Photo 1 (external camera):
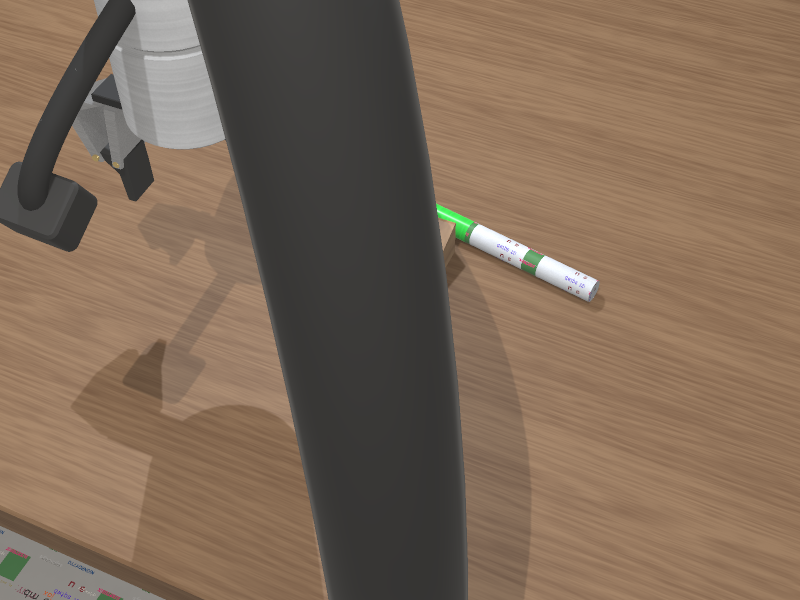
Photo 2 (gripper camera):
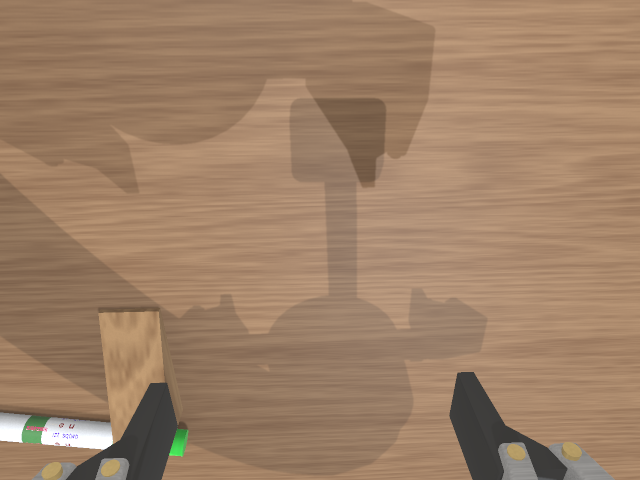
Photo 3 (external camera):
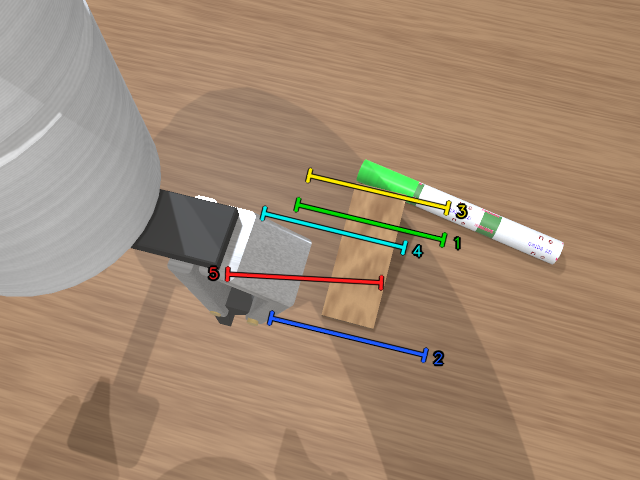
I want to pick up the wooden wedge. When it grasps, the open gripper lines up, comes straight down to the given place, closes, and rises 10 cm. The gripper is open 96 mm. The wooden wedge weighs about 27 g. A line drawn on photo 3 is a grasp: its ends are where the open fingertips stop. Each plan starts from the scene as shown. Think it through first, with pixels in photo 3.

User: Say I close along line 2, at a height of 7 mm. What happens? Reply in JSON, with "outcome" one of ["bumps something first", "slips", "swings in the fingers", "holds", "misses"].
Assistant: Open fingertips: [270, 318] and [424, 355]
Way in: clear.
Between the pads: nothing. They close 4 mm short of it.
Answer: {"outcome": "misses"}

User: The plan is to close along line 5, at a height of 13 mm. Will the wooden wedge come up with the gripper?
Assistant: Open fingertips: [227, 274] and [381, 282]
Way in: a finger hits the wooden wedge at [389, 266].
Answer: No

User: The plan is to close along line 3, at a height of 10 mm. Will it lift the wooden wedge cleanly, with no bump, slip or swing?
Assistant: Open fingertips: [309, 175] and [447, 208]
Way in: a finger hits the marker at [458, 204].
Answer: No
